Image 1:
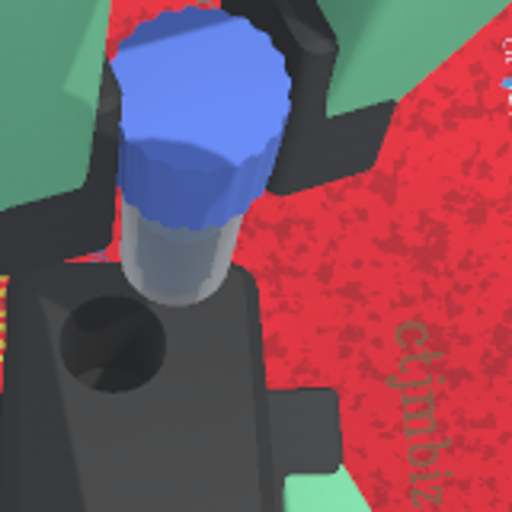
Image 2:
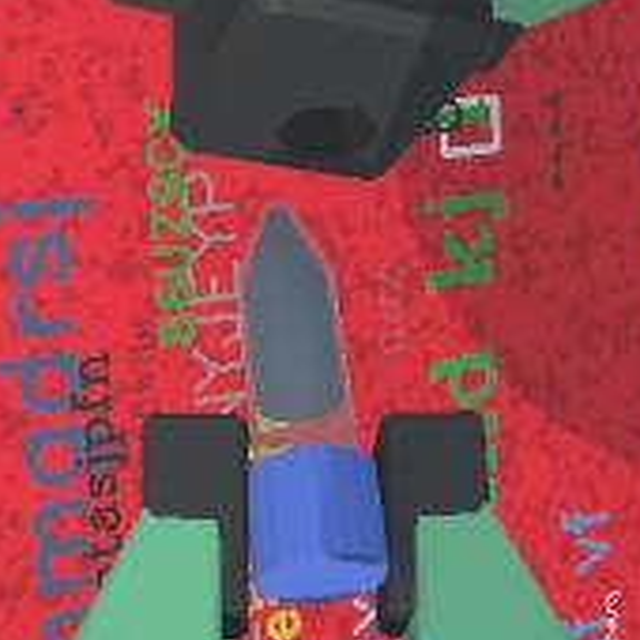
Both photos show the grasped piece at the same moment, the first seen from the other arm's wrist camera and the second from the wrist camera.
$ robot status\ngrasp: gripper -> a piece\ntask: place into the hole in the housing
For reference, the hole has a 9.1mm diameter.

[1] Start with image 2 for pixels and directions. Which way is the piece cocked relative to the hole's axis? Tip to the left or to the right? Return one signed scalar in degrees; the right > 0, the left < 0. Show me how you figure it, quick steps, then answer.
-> Tip at (275, 207)
30 mm back along its center line: (315, 522)
If it were straight, that would be at (281, 542)
The difference has a component of 34.9 px to the right
At about 12.93 px/mm, that's 34.9 / 12.93 = 2.7 mm
Its tail end leans asin(2.7 / 30) = 5° that way, so its tip points to the left
=> -5

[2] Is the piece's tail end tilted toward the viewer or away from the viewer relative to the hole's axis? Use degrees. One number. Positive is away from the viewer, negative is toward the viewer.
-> -8
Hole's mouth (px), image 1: (112, 343)
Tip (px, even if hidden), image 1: (171, 284)
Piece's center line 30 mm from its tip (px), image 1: (194, 123)
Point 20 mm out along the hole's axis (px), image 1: (122, 223)
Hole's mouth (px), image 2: (328, 132)
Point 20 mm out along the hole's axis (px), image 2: (335, 340)
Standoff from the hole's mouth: 7.3 mm
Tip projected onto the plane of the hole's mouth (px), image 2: (274, 134)
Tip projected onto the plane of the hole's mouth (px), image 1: (165, 324)

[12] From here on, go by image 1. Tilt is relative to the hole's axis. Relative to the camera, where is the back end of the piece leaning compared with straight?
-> Toward the camera

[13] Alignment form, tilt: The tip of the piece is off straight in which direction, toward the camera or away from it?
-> The tip is off straight by 10° away from the camera.
